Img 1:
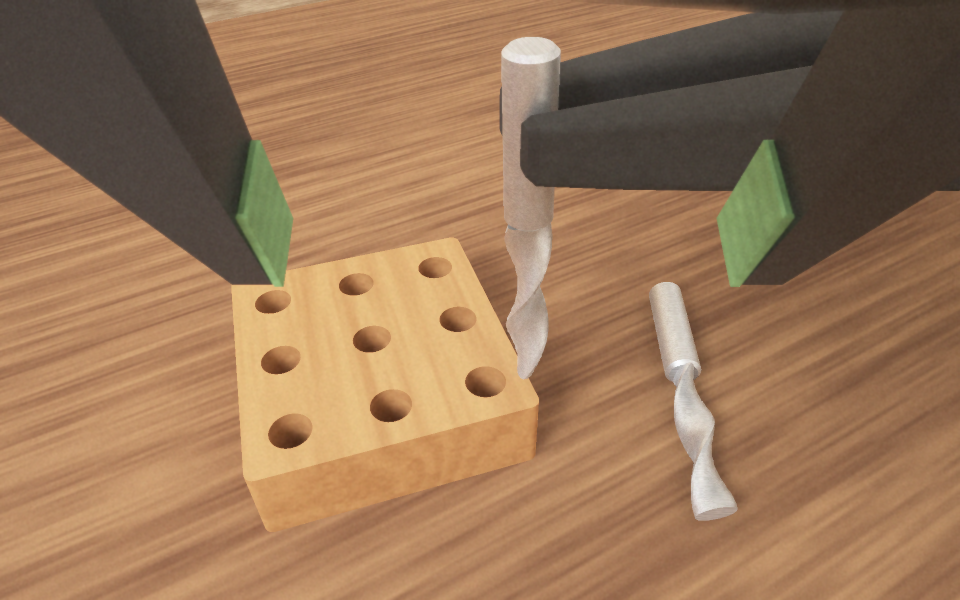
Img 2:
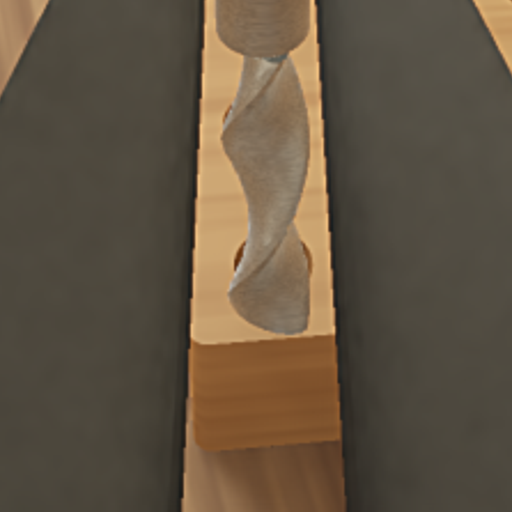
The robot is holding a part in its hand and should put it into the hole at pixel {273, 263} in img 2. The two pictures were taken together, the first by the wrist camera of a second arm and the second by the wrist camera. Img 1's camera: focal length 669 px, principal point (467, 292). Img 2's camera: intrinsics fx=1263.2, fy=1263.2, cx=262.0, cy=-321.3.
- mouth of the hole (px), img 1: (485, 381)
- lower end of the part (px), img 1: (526, 364)
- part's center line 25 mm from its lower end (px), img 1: (527, 294)
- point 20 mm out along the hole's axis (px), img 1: (484, 327)
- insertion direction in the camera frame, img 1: [0.03, 0.76, 0.65]
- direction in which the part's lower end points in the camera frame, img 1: [0.05, 0.74, 0.67]
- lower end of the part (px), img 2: (269, 313)
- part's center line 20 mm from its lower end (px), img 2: (266, 203)
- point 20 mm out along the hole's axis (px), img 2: (273, 161)
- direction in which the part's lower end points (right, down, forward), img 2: [0.02, 0.90, 0.43]
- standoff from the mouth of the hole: 0.005 m
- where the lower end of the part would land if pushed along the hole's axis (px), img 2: (269, 336)
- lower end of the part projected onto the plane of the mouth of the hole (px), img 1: (526, 375)
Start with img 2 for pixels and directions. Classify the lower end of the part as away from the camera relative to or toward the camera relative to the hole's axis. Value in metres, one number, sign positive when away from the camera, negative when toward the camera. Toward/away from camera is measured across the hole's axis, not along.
-0.011
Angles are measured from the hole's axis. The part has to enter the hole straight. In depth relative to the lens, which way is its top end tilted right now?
Away from the lens
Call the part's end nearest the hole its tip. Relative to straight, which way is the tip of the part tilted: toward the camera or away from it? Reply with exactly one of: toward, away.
toward
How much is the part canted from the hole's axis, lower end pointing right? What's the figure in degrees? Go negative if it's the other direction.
+1
